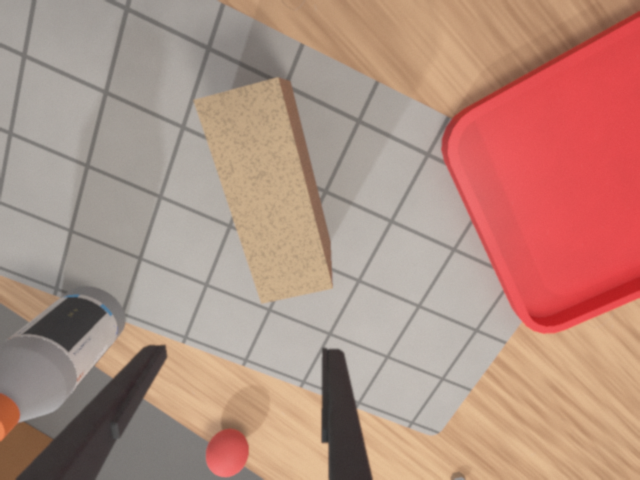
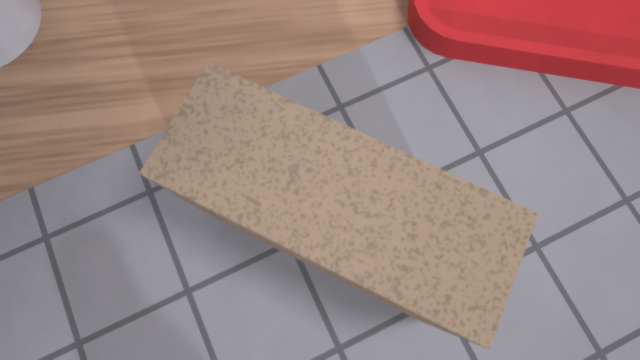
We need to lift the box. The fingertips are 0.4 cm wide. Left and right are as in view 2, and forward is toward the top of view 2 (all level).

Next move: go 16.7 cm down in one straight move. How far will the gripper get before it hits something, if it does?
About 12.7 cm
